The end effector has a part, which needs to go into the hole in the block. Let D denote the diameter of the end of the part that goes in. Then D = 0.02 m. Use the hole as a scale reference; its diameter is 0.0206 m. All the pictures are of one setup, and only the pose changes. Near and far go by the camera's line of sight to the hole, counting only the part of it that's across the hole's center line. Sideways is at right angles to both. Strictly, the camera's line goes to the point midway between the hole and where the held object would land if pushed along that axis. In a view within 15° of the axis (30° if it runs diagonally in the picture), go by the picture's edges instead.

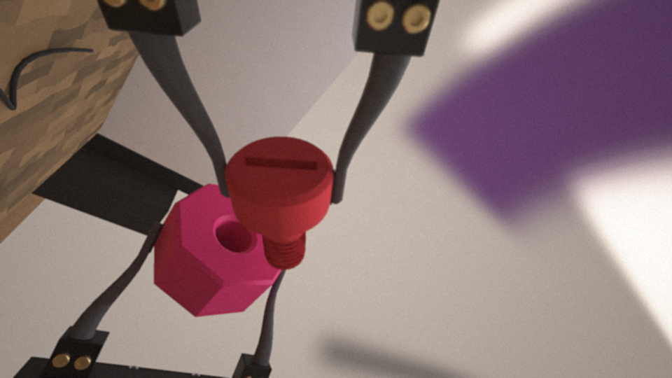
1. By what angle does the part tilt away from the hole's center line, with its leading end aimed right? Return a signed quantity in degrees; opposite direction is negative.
+27
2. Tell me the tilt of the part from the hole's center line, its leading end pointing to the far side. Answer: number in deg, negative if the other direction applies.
+21
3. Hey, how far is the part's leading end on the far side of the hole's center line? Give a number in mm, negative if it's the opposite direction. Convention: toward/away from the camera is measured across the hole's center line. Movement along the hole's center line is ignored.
-5

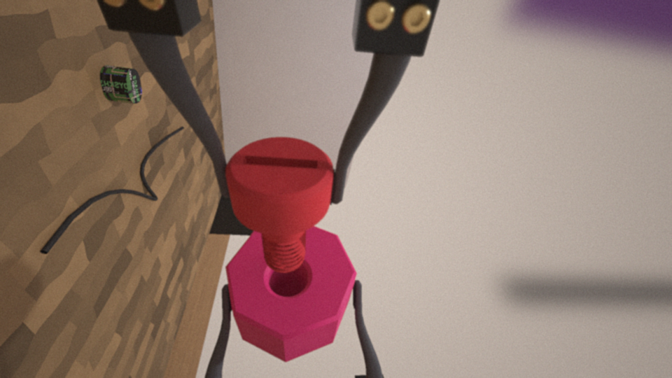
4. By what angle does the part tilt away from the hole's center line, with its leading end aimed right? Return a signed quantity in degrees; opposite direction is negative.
0
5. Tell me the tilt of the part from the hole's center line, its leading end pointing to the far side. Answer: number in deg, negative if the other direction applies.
-3
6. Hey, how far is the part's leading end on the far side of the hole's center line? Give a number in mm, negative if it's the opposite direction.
+3

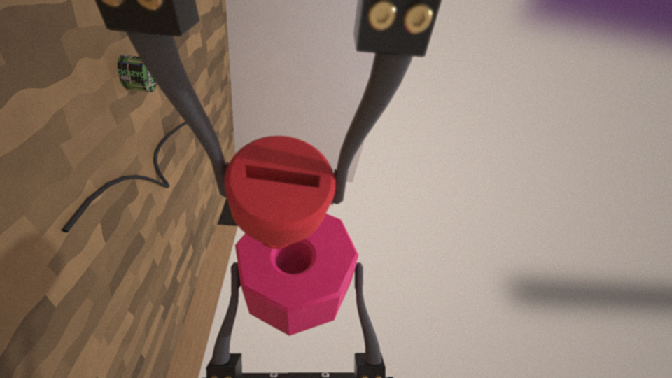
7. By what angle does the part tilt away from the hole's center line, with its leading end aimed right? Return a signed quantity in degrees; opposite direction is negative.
-5
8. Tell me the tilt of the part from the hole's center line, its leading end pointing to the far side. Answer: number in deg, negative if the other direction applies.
+17
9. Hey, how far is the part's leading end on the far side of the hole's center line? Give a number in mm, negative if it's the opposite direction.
+6

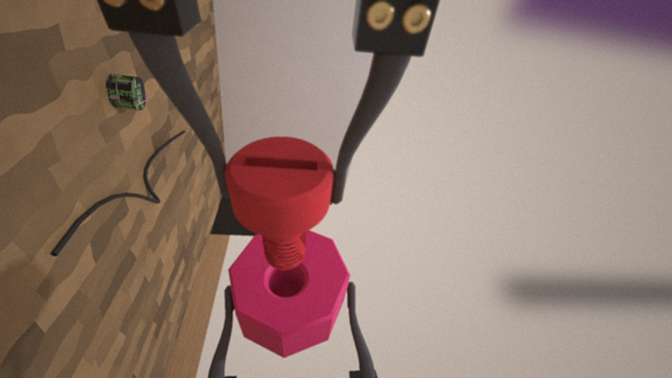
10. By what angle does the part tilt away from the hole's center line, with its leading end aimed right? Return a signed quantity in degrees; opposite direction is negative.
0
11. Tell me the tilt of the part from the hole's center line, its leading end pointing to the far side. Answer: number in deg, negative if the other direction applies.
0
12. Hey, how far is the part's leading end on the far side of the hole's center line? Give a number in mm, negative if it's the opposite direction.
0

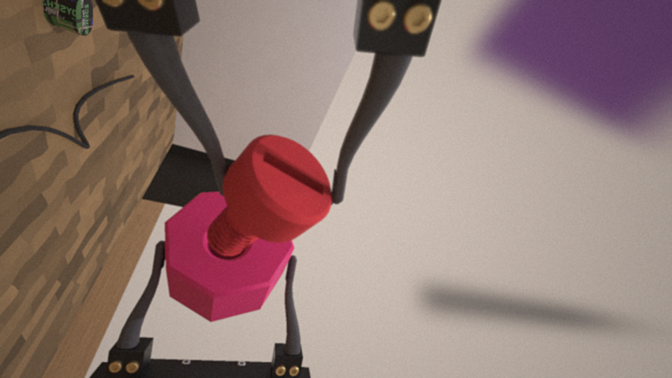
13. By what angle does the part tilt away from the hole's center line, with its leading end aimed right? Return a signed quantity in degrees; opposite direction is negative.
-21
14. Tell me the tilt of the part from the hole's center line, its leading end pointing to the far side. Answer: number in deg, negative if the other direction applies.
+5
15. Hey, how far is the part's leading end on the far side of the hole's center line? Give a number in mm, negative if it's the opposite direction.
-7

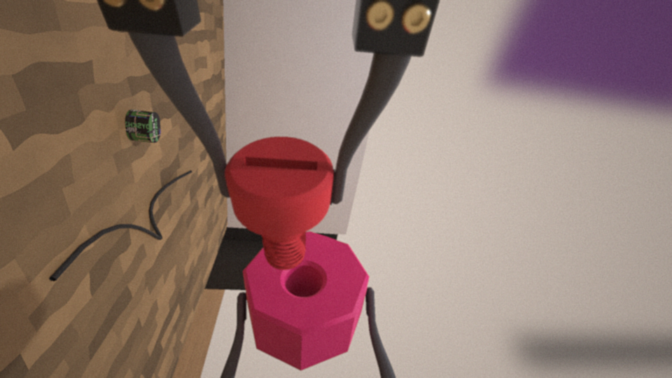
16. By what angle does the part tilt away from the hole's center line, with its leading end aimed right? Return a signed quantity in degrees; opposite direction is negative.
+1
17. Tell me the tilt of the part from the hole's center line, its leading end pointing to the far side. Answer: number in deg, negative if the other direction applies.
+11

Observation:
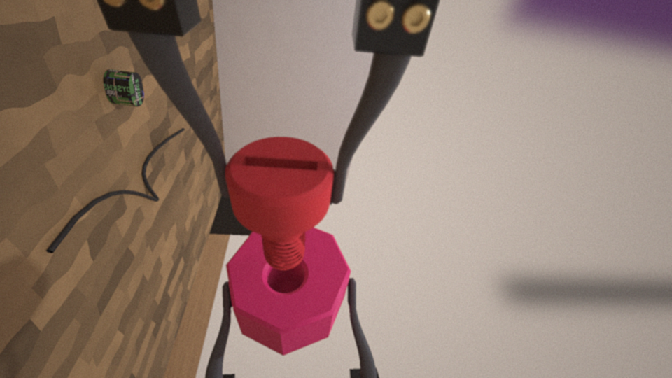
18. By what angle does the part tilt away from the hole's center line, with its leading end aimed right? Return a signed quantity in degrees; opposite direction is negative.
0
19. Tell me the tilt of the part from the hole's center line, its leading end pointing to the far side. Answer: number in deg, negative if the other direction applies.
0
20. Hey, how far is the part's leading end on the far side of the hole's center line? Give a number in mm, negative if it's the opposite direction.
0
